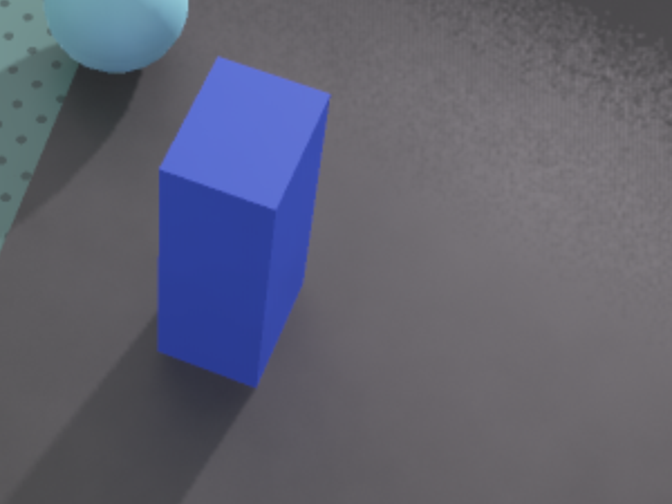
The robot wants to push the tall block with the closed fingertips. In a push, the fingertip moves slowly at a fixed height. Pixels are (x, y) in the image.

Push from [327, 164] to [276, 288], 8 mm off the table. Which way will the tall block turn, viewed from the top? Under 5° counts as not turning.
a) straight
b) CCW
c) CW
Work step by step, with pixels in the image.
In the image, it goes mostly down.
The center of mass is at [238, 231]. Projected to the push's height, it's at [232, 301].
The push's line passes right of the center of mass.
Pushing down, right of the center of mass, turns it clockwise.
Answer: c
